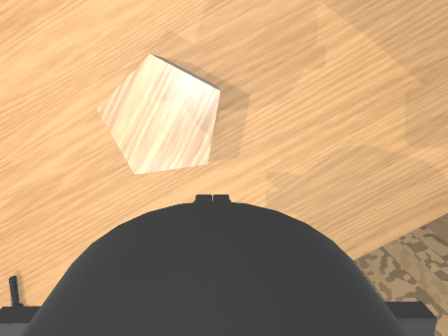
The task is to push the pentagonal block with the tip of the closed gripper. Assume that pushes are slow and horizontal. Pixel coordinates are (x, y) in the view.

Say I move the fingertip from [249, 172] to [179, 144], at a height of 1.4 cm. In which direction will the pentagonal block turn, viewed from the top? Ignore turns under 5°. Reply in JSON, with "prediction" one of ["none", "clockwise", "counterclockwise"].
{"prediction": "clockwise"}
